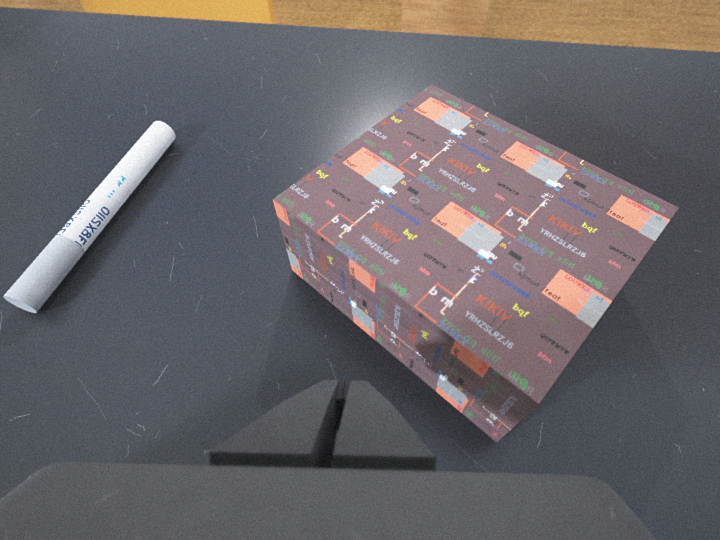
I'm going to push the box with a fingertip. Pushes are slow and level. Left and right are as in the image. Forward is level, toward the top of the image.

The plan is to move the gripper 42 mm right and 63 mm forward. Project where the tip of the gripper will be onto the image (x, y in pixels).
(444, 250)

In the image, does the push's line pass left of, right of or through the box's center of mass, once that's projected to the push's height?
Through it

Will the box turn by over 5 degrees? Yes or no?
No

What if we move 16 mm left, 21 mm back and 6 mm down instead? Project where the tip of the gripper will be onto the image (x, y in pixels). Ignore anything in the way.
(297, 464)

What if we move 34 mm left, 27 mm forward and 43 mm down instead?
(278, 368)

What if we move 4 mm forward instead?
(345, 386)

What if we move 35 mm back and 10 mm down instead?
(344, 510)
